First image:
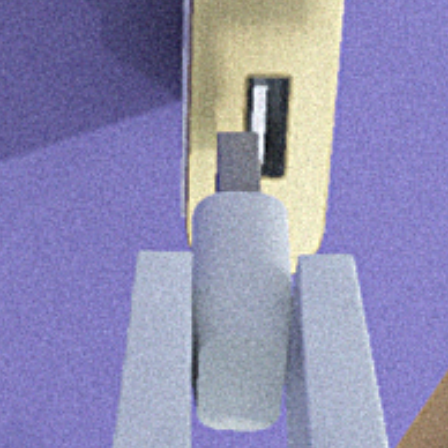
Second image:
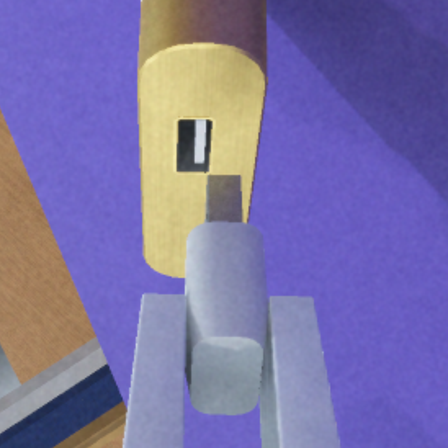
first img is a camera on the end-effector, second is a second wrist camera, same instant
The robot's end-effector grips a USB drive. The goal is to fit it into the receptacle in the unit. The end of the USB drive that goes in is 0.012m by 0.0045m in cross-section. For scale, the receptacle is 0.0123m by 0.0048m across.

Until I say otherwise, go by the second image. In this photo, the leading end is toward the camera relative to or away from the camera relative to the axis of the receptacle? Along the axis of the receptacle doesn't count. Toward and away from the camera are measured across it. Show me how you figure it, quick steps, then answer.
The second image: leading end at (221, 209), receptacle at (193, 146)
The first image: leading end at (235, 173), receptacle at (266, 127)
Let g be the gap along the axis, d the offset away from the second image's camera, and s the offset to the right in the second image
s ≈ 4.0 mm
In the second image it looks 8.3 mm out along the axis: 0.8 g + 0.6 d - 0.01 s = 8.3
In the first image it looks 4.3 mm out along the axis: 0.34 g - 0.93 d - 0.16 s = 4.3
Solving: g = 11.3 mm, d = -1.2 mm
Final answer: toward
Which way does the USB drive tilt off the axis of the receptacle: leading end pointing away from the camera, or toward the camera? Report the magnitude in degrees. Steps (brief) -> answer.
If it were straight, the USB drive would be seen about 56° from end-on
It's seen about 38° from end-on
Its rear end leans 56 - 38 = 18° toward the camera, so its leading end points away from the camera
Final answer: 18° away
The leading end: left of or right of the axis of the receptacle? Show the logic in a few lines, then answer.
Leading end at (221, 209), receptacle at (193, 146)
Gap along the axis ≈ 11.4 mm
Pushed straight in, it lands at (222, 141)
Its miss has a component of 28.1 px right
Scale that way ≈ 7.07 px/mm
Offset = 28.1 / 7.07 = 4.0 mm
Final answer: right
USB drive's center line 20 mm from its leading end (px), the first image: (238, 302)
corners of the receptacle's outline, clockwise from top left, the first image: (248, 76), (290, 77), (284, 177), (243, 176)
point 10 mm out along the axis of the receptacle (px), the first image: (271, 158)
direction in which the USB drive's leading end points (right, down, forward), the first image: [0.05, -0.74, 0.67]
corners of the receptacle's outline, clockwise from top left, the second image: (177, 119), (212, 119), (209, 172), (176, 172)
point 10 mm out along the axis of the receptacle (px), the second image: (192, 205)
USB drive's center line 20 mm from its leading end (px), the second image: (224, 311)
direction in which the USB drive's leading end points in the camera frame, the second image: [0.05, -0.74, 0.67]
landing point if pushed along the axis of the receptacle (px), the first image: (232, 137)
